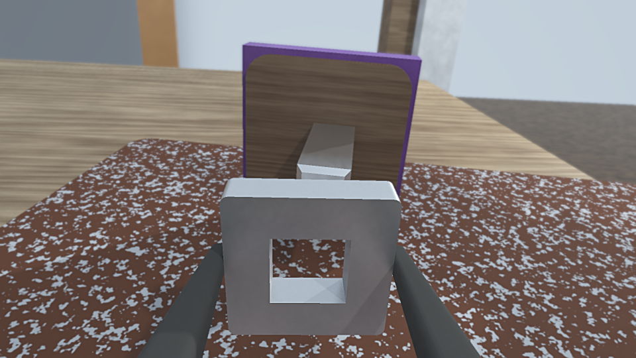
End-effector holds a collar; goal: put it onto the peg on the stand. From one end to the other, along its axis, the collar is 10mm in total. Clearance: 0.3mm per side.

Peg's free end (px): (321, 193)
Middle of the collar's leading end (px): (308, 248)
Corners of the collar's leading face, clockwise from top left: (226, 177), (394, 180), (377, 308), (234, 307)
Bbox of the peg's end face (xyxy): [299, 172, 344, 214]
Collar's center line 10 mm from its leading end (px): (309, 272)
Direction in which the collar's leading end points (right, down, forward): [-0.03, -0.43, 0.90]
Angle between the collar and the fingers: 0°
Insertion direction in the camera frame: [0.11, -0.40, 0.91]
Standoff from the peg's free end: 0.0364 m
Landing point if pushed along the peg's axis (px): (321, 190)
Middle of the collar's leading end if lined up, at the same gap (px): (308, 252)
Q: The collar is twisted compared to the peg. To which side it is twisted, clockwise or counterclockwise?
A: Counterclockwise
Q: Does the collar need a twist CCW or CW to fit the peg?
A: It needs a 2° twist CW.
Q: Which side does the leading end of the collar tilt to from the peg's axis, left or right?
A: Left
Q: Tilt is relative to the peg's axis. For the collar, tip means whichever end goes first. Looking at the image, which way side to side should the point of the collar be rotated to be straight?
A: Right
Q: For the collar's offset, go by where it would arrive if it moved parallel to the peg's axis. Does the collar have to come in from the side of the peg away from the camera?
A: No
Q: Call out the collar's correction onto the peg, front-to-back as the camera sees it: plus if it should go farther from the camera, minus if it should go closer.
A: +1.2 mm
